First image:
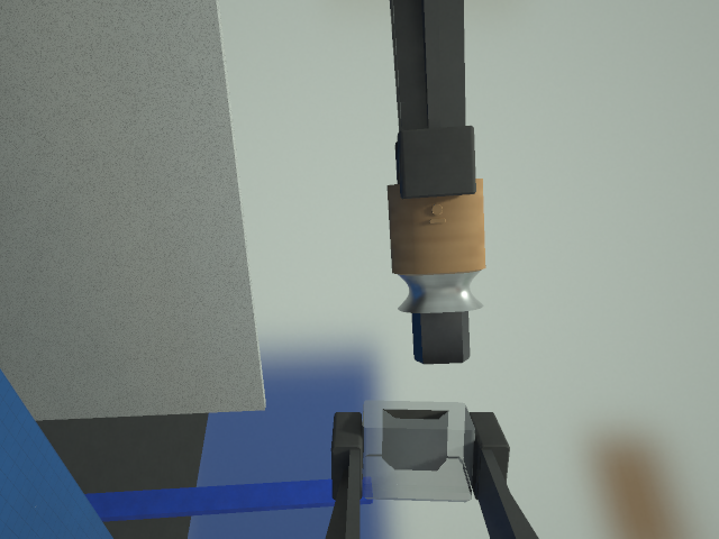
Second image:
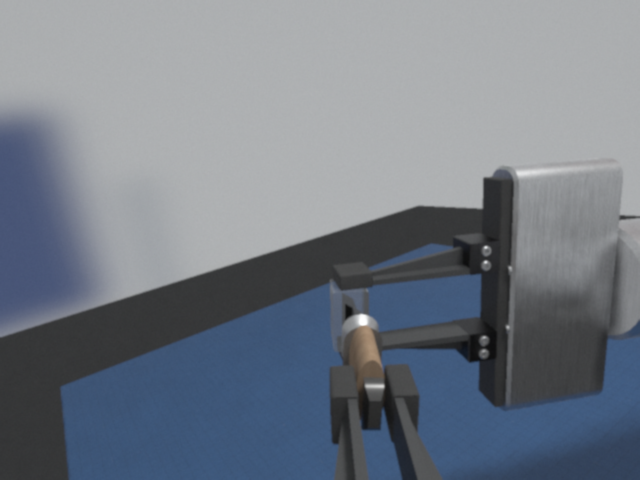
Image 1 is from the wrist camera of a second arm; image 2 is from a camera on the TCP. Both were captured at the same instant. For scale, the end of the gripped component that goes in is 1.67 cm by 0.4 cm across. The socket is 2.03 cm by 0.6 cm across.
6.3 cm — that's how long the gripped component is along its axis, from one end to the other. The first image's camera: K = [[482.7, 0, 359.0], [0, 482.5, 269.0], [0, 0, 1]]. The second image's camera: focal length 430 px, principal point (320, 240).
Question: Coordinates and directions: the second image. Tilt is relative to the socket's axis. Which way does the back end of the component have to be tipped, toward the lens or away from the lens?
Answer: Toward the lens

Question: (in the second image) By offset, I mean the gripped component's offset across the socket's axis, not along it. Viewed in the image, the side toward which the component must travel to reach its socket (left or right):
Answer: Left

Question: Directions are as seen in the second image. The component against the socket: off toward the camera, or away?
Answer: toward the camera

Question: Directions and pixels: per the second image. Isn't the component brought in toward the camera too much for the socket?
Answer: Yes

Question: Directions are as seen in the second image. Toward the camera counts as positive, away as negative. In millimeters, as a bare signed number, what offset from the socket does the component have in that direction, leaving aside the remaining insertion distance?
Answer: 6.9

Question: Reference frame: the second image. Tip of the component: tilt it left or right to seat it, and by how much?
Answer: Left by 3°
